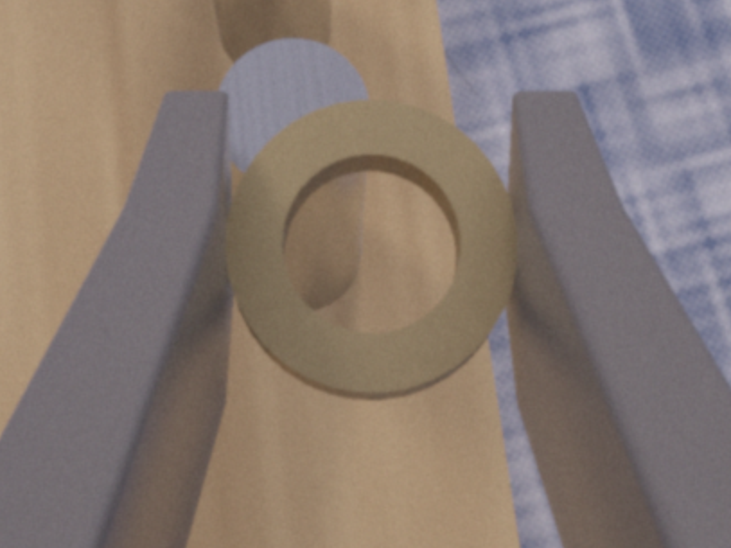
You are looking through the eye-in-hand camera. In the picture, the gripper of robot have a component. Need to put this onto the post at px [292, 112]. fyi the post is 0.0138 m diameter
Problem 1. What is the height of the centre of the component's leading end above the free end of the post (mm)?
2.6
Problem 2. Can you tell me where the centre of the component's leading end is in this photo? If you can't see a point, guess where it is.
(370, 256)
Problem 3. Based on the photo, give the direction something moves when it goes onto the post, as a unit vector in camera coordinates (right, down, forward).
[0.00, 0.38, 0.92]
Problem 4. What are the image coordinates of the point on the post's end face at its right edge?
(370, 112)
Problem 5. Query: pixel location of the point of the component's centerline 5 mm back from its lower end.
(371, 246)
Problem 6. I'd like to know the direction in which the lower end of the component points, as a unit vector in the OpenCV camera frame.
[0.00, 0.34, 0.94]
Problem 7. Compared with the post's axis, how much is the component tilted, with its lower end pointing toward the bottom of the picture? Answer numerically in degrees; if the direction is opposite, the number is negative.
-3
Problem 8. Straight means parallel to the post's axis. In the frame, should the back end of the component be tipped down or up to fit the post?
up
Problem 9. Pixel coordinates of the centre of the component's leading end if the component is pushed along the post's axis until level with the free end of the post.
(369, 262)
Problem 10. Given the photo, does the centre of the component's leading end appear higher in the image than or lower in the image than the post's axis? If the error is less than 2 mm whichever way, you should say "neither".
lower
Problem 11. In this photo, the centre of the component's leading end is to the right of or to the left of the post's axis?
right
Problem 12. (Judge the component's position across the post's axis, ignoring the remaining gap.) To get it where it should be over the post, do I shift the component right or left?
left
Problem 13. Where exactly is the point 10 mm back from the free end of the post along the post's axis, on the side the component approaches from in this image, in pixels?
(290, 79)
